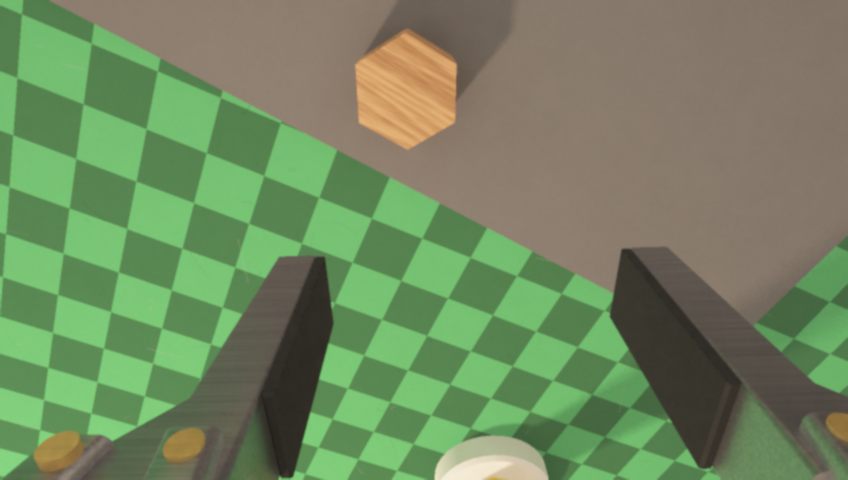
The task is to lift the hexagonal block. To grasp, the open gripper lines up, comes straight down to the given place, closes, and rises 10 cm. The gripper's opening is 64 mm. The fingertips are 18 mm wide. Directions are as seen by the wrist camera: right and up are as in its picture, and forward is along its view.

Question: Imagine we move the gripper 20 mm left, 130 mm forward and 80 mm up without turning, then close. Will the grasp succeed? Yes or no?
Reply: Yes

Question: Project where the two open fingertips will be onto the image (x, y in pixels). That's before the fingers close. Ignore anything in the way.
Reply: (339, 101) and (469, 97)

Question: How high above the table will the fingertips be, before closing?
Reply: 23 mm

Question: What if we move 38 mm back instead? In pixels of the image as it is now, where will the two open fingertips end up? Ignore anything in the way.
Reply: (280, 316) and (714, 306)

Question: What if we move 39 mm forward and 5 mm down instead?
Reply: (354, 292) and (564, 286)

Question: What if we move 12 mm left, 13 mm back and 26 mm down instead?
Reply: (257, 428) and (577, 420)

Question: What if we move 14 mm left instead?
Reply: (268, 290) and (553, 283)

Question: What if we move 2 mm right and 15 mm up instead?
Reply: (340, 225) and (625, 218)

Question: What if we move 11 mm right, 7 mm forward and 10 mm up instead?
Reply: (383, 247) and (650, 240)

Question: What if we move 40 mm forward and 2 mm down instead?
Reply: (355, 282) and (563, 277)
